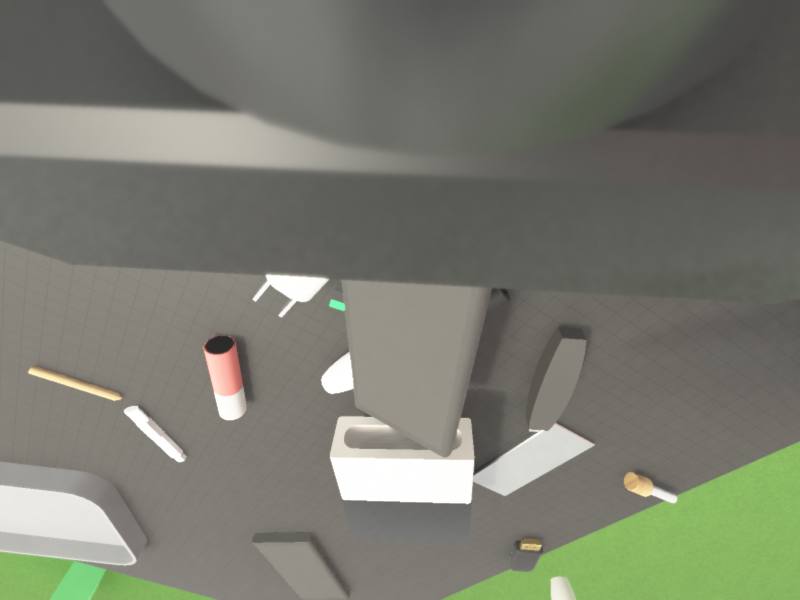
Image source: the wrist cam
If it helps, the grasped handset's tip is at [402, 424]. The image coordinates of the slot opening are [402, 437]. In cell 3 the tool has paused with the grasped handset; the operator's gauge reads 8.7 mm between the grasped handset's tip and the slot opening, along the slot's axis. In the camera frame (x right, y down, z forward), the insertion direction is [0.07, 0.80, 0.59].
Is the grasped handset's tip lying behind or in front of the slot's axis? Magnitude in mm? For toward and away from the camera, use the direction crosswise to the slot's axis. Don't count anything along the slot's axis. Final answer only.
Behind, 0.5 mm
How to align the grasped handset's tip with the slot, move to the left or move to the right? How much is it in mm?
Left, 0.5 mm
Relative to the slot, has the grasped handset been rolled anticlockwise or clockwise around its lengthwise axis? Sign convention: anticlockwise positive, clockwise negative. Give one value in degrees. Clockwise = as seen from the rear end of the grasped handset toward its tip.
-27.8
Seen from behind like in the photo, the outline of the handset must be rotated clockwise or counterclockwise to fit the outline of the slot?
counterclockwise
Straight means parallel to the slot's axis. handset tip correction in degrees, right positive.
4.2
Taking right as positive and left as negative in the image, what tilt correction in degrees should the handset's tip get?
4.2°
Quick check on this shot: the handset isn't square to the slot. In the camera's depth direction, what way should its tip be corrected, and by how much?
Toward the camera, 8.5°
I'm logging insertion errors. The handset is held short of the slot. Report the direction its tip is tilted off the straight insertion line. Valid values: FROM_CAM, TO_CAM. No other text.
FROM_CAM
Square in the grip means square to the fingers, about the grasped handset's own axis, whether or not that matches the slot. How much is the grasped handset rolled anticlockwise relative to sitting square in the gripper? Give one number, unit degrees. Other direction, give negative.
-27.8
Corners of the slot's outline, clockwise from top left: [346, 424], [460, 426], [462, 450], [341, 448]
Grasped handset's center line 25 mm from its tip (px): [403, 394]
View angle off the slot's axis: 35.1 degrees
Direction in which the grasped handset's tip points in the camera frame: [-0.02, 0.72, 0.70]
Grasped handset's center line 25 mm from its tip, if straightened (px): [398, 388]
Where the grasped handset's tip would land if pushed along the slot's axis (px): [403, 436]
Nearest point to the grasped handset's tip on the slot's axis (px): [401, 425]
